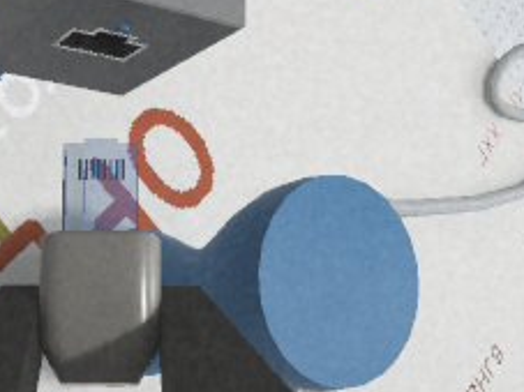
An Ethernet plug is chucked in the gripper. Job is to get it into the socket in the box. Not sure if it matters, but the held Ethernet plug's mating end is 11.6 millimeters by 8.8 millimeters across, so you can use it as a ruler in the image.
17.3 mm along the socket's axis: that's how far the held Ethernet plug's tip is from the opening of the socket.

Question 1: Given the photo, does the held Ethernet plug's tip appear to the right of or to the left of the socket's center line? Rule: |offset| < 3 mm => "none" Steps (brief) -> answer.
Tip at (101, 149), socket at (99, 45)
Gap along the axis ≈ 17.3 mm
Pushed straight in, it lands at (106, 48)
Its miss has a component of 7.7 px right
Scale that way ≈ 6.04 px/mm
Offset = 7.7 / 6.04 = 1.3 mm
Answer: none
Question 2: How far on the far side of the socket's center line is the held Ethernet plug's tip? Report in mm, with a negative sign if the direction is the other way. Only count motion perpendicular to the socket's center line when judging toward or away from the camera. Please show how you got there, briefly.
Tip at (101, 149), socket at (99, 45)
Gap along the axis ≈ 17.3 mm
Pushed straight in, it lands at (106, 48)
Its miss has a component of 2.8 px to the far side
Scale that way ≈ 2.18 px/mm
Offset = 2.8 / 2.18 = 1.3 mm
Answer: 1.3
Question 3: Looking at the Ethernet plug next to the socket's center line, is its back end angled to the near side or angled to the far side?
near side
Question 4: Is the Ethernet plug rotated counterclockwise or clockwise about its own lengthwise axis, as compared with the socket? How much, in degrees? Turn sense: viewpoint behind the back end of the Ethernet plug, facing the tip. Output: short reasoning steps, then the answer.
Across its tip, its midline runs from (65, 149) to (137, 149)
Matched to the socket, that would run from (68, 143) to (133, 154)
So it's rolled about 27° counterclockwise
Answer: 27 deg counterclockwise
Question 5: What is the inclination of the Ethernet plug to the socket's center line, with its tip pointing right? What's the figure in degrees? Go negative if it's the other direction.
-2
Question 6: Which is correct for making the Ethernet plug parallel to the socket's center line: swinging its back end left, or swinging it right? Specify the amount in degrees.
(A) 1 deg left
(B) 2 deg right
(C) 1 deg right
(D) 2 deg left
D
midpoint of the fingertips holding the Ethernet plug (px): (100, 315)
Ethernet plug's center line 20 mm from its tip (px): (100, 271)
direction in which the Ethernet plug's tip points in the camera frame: [0.00, -0.94, 0.34]
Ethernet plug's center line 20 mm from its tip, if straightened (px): (94, 273)
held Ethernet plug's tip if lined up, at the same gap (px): (93, 146)
